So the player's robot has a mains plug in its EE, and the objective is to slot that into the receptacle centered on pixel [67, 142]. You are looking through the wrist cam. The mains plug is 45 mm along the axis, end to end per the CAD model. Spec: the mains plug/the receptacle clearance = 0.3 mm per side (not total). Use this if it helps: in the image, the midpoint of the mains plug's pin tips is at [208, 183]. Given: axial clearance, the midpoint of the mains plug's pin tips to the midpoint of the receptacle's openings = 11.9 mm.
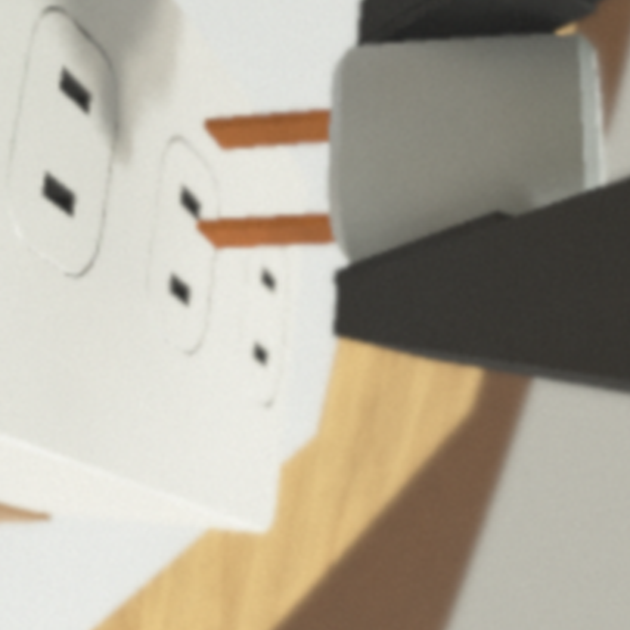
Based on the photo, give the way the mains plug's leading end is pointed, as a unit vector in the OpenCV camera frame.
[-0.93, -0.01, 0.38]

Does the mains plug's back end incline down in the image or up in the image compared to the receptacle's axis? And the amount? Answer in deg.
3° up

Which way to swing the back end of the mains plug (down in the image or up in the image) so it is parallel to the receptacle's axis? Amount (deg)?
3° down

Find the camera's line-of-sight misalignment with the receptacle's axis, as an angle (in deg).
62

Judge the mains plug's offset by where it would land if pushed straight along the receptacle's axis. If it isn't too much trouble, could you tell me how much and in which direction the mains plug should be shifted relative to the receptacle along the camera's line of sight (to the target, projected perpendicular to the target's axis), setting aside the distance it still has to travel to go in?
12 mm toward the camera

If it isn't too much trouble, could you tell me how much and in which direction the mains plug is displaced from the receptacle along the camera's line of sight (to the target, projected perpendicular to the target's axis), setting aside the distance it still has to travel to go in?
12 mm away from the camera

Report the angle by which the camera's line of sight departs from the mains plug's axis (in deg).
70

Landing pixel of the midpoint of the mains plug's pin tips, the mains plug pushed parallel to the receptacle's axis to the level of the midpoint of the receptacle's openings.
[115, 186]

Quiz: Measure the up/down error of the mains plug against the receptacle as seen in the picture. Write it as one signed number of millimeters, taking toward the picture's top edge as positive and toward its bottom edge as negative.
-5 mm

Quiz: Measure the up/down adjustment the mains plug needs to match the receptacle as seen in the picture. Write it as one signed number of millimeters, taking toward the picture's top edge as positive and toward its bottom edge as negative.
+5 mm
